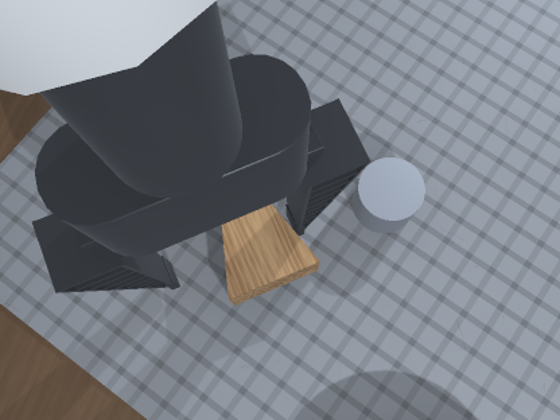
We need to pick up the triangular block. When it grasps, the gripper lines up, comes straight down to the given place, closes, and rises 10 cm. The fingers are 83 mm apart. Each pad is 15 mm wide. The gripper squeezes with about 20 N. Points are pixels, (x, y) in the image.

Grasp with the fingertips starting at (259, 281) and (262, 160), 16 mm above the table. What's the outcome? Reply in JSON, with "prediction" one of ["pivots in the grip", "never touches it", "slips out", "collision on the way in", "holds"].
{"prediction": "collision on the way in"}
